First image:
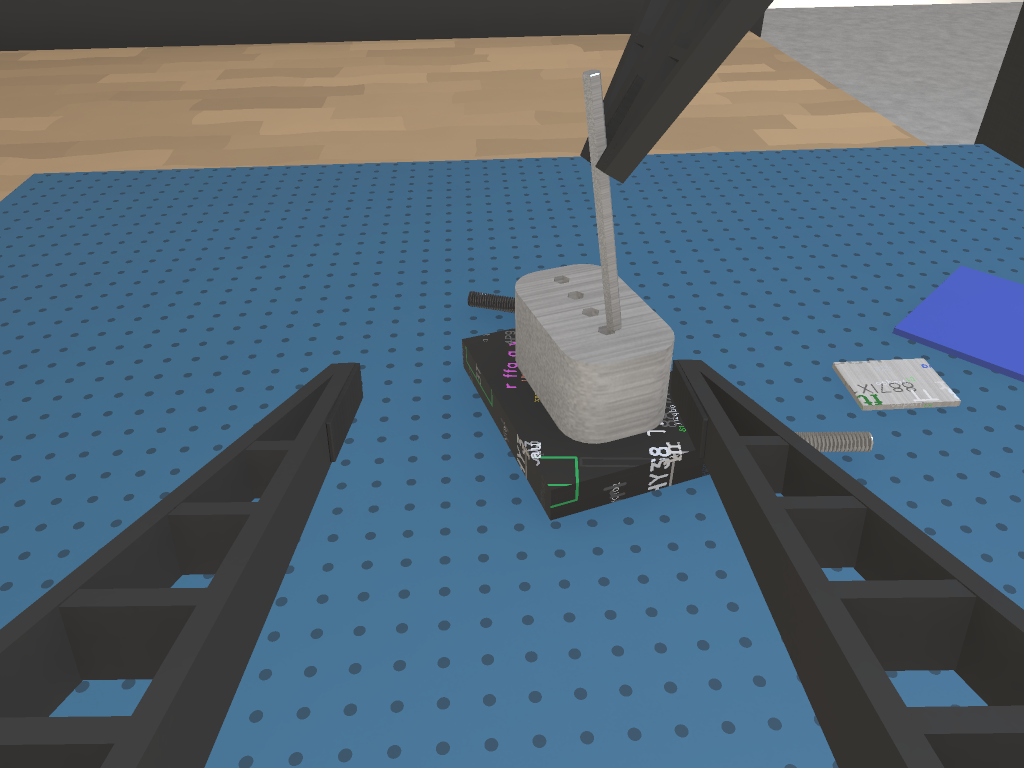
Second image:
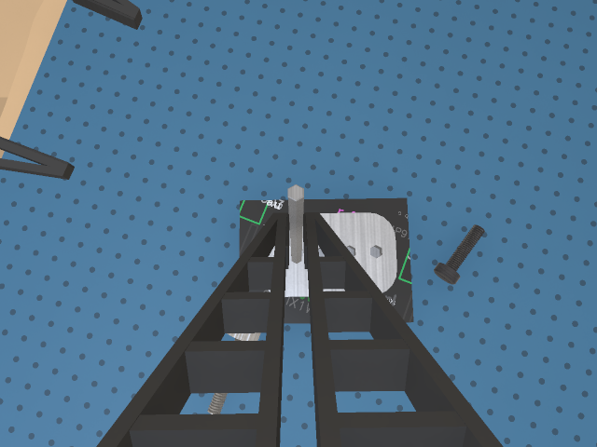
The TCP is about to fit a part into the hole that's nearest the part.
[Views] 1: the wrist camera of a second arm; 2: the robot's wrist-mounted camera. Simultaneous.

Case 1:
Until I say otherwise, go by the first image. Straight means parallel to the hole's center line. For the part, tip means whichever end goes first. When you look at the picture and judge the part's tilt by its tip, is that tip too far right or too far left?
The tip is too far right.

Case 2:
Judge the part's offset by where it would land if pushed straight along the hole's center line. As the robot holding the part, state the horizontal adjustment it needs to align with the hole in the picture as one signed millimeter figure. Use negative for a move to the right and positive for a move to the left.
+2 mm

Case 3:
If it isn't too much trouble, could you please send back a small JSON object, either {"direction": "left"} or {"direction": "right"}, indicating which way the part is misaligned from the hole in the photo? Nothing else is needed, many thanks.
{"direction": "right"}

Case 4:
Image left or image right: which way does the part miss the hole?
Image right

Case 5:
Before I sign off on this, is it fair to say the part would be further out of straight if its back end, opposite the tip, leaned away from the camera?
No

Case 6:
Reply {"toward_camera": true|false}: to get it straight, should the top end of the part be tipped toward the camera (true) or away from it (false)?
{"toward_camera": false}

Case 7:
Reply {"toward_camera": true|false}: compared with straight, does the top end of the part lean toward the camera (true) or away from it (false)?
{"toward_camera": true}

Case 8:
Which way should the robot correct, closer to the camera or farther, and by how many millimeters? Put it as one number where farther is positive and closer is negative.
-1 mm
